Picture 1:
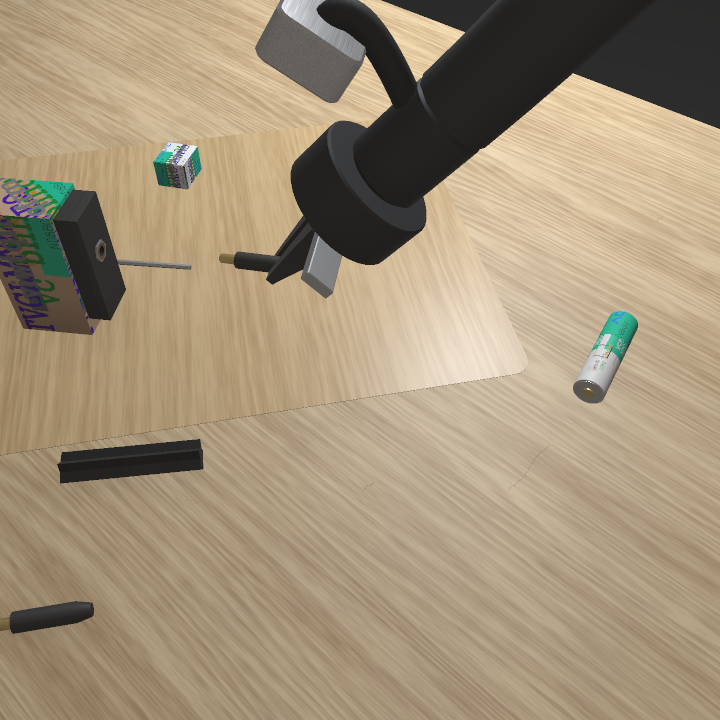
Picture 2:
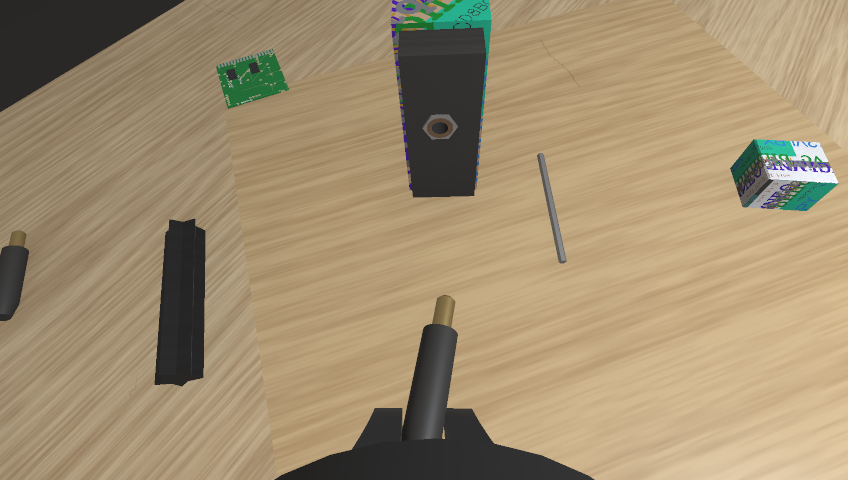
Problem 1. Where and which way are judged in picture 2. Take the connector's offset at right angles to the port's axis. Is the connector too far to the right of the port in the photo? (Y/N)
Y
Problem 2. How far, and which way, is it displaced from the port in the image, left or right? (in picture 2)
0.6 mm right
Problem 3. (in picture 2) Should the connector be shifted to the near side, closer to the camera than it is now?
No
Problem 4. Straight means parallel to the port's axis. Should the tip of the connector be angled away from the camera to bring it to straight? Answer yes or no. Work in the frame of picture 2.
no
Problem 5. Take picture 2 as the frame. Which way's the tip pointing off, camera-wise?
Away from the camera.
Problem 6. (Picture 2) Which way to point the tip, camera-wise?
Toward the camera.
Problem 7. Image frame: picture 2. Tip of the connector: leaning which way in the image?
Right
